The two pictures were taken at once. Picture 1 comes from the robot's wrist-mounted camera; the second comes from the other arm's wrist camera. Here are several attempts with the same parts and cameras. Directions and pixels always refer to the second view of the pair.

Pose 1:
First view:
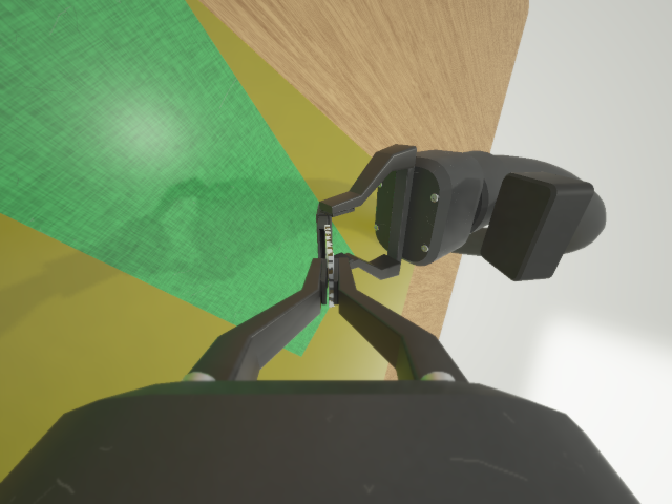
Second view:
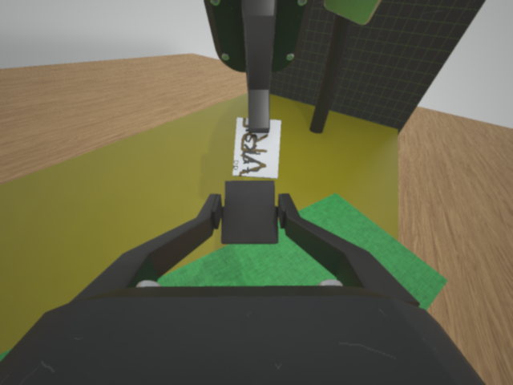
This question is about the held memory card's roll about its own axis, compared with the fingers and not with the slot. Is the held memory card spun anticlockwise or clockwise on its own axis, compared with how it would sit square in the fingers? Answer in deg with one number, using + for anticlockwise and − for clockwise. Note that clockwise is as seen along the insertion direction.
0.1

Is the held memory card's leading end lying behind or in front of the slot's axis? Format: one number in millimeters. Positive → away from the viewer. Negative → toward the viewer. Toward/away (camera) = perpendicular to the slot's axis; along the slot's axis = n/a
-2.7

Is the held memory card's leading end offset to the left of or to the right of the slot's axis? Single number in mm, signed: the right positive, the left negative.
2.8
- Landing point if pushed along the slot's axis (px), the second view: (255, 180)

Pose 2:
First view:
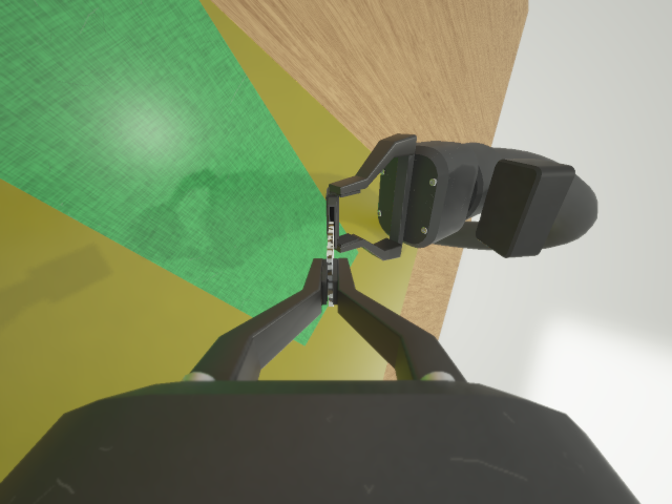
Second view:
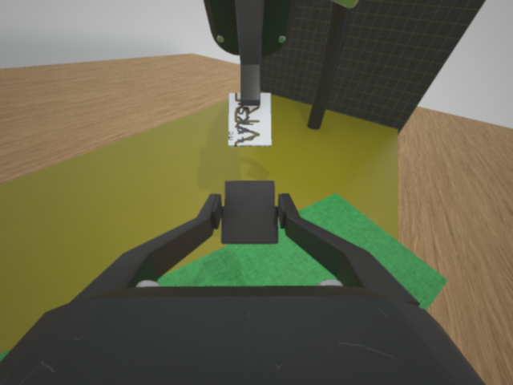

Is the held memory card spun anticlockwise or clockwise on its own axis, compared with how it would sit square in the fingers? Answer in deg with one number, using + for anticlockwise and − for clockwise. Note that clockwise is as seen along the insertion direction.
0.0

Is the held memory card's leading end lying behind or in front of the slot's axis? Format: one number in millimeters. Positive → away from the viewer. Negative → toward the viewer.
0.0

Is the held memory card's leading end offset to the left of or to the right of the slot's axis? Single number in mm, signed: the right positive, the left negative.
0.0
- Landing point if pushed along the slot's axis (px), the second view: (249, 181)

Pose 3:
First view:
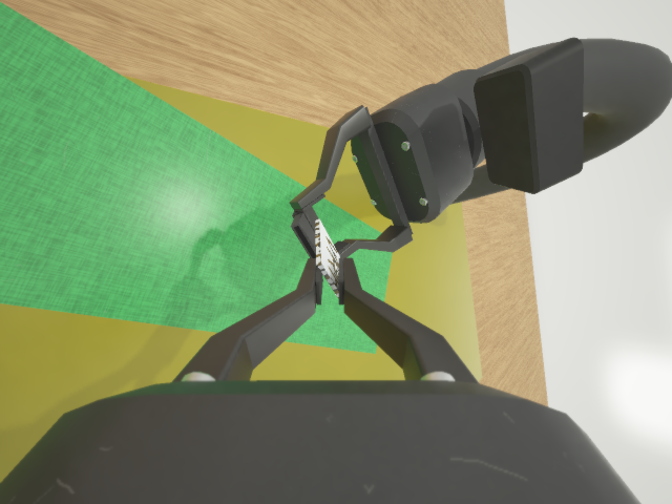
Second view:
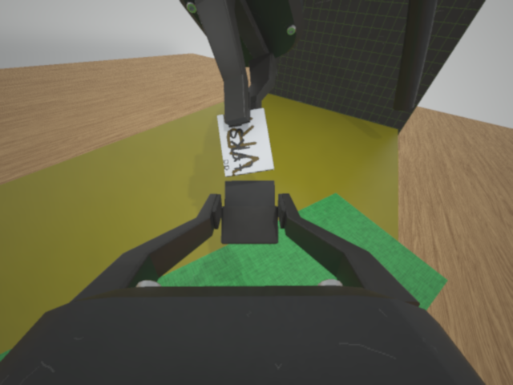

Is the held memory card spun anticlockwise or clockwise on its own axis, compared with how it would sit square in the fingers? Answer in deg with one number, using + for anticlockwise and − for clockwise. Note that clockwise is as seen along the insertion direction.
22.8

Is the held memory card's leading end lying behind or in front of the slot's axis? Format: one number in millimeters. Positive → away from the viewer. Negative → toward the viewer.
-11.5

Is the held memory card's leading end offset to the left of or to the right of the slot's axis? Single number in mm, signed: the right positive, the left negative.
-0.1
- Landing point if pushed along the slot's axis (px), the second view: (249, 176)
